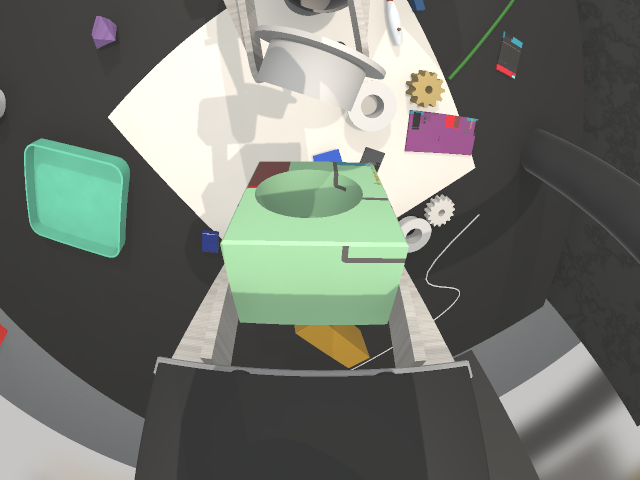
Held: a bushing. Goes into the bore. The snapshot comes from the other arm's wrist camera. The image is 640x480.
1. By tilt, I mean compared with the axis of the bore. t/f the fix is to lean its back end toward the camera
true
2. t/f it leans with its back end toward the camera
false
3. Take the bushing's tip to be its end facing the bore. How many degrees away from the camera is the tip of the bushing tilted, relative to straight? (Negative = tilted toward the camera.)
-7°
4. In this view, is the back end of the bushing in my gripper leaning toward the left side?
No
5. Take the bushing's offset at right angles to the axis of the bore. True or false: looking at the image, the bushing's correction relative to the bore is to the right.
True
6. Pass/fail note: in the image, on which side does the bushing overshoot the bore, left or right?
Left
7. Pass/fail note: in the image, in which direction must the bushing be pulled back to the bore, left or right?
Right
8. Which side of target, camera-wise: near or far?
Far.
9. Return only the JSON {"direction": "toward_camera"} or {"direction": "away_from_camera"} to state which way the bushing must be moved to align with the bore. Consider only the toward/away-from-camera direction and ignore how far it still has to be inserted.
{"direction": "toward_camera"}
